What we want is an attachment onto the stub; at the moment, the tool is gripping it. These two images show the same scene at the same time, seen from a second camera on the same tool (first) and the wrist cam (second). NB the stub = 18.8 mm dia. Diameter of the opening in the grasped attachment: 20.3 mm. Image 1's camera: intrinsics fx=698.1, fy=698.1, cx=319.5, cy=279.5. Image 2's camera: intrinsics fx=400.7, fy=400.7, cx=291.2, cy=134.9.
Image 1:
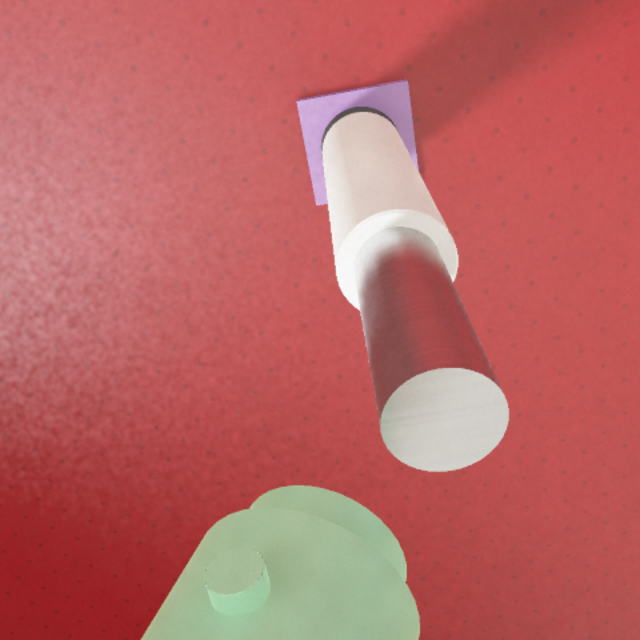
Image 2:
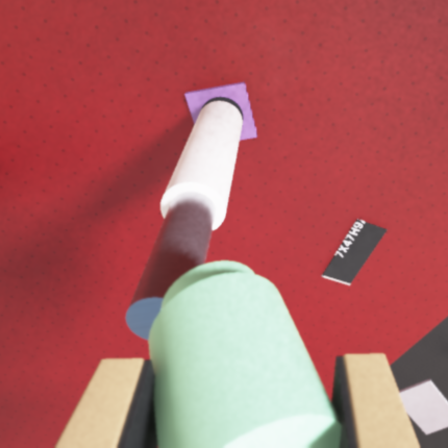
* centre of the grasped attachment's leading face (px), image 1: [323, 551]
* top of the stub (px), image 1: [444, 421]
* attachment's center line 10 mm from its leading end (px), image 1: [299, 608]
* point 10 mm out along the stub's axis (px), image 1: [459, 469]
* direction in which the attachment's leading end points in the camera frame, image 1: [0.32, -0.43, 0.85]
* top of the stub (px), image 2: [158, 320]
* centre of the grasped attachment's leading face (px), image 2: [211, 299]
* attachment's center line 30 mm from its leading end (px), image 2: [244, 416]
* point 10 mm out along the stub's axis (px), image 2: [148, 352]
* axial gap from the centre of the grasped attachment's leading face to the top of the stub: 7.9 mm
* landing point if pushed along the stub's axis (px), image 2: [216, 276]
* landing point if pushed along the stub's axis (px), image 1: [321, 511]
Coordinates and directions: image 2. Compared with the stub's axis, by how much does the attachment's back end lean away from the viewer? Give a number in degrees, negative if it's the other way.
-7
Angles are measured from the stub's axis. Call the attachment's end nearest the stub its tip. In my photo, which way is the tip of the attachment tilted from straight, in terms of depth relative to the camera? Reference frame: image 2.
Away from the camera
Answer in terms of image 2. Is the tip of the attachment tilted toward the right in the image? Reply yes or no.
no
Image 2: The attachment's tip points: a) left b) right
a
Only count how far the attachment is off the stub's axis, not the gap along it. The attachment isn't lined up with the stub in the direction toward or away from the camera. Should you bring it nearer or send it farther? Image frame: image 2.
Farther
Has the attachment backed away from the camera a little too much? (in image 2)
No
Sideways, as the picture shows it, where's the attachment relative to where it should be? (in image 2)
Too far right
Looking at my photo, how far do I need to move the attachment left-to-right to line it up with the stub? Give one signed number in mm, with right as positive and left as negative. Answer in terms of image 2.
-12.4 mm
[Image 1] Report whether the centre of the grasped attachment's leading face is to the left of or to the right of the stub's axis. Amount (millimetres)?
left, 20.4 mm
